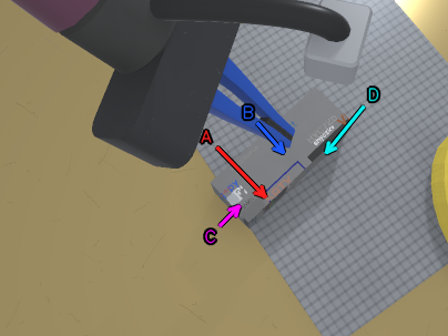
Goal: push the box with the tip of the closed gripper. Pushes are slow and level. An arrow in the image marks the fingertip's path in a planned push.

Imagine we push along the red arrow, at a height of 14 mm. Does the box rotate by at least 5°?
Yes.
